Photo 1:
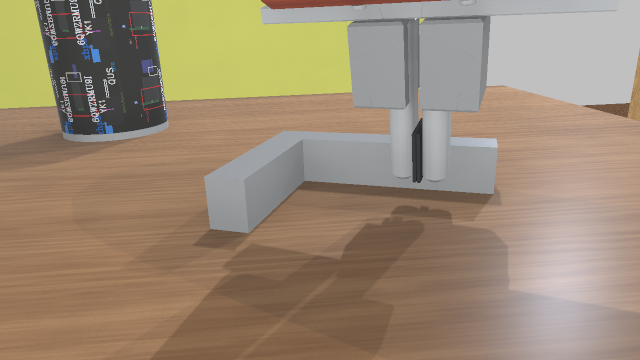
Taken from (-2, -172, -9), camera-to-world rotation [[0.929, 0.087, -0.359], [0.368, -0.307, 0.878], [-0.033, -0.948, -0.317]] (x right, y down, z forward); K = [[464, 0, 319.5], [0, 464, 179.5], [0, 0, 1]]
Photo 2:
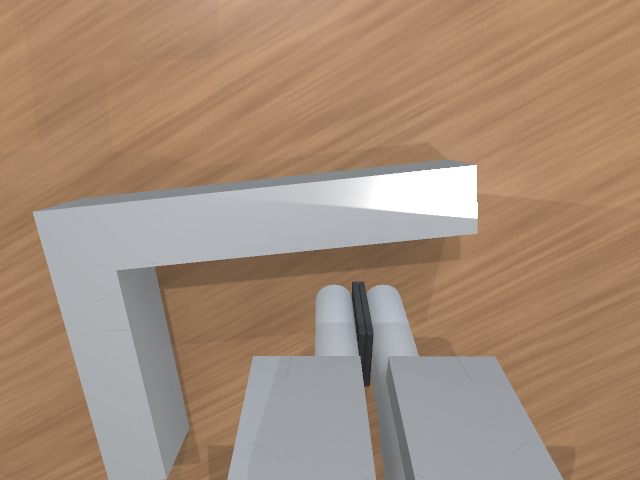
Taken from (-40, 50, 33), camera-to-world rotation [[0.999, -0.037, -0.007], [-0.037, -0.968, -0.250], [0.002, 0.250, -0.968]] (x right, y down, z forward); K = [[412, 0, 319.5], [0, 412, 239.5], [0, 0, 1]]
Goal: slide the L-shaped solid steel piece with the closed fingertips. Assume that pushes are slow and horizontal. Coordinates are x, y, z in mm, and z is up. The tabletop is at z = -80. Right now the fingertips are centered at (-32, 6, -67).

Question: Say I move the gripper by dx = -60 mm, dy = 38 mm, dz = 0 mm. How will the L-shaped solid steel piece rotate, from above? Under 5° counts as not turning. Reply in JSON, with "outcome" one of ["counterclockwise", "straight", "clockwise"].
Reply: {"outcome": "counterclockwise"}
